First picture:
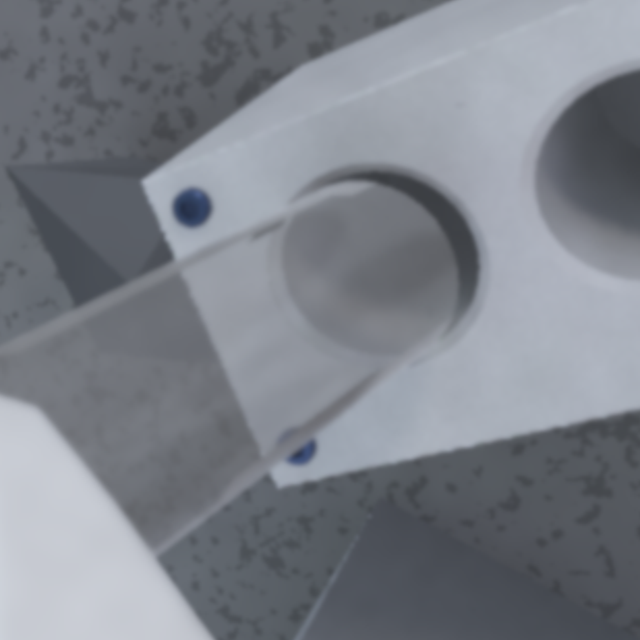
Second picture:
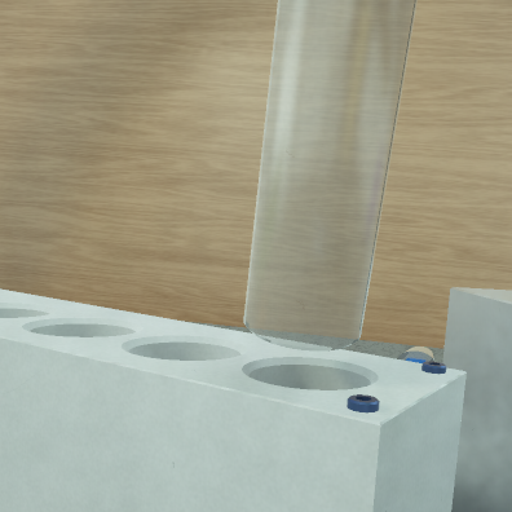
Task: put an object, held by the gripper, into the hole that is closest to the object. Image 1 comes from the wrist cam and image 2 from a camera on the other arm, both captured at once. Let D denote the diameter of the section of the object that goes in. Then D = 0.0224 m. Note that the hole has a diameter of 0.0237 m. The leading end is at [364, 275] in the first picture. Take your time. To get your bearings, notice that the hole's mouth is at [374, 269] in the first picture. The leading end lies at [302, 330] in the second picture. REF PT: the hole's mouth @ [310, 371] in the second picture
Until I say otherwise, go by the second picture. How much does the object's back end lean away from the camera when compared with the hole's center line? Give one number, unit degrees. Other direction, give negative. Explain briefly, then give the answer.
If it were straight, the object would be seen about 80° from end-on
It's seen about 71° from end-on
Its back end leans 80 - 71 = 9° towards the camera, so its leading end points away from the camera
=> -9
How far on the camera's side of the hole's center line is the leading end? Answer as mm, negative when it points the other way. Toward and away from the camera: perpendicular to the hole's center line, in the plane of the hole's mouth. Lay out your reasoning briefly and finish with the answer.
The second picture: leading end at [302, 330], hole at [310, 371]
The first picture: leading end at [364, 275], hole at [374, 269]
Let g be the gap along the axis, d the offset away from the second picture's camera, and s the offset to the right in the second picture
s ≈ -2.2 mm
In the second picture it looks 7.7 mm out along the axis: 0.97 g + 0.23 d = 7.7
In the first picture it looks -0.4 mm across the axis (right is positive): 1.0 d - 0.07 s = -0.4
Solving: g = 8.1 mm, d = -0.6 mm
=> +0.6
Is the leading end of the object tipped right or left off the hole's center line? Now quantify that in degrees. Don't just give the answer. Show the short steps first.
Leading end at [302, 330]
50 mm back along its center line: [340, 50]
If it were straight, that would be at [321, 57]
The difference has a component of 18.8 px right
At about 5.79 px/mm, that's 18.8 / 5.79 = 3.2 mm
Its back end leans asin(3.2 / 50) = 4° that way, so its leading end points left
=> 4 deg left
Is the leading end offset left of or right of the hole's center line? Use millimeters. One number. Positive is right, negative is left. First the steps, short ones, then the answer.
Leading end at [302, 330], hole at [310, 371]
Gap along the axis ≈ 8.0 mm
Pushed straight in, it lands at [299, 371]
Its miss has a component of 11.5 px left
Scale that way ≈ 5.18 px/mm
Offset = 11.5 / 5.18 = 2.2 mm
=> -2.2
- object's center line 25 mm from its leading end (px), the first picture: [259, 339]
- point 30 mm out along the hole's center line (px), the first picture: [300, 363]
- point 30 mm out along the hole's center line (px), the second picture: [322, 215]
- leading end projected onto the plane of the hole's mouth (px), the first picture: [382, 253]
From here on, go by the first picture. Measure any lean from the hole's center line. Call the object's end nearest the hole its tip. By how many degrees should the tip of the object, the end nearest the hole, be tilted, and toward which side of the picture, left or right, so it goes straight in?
10° to the left
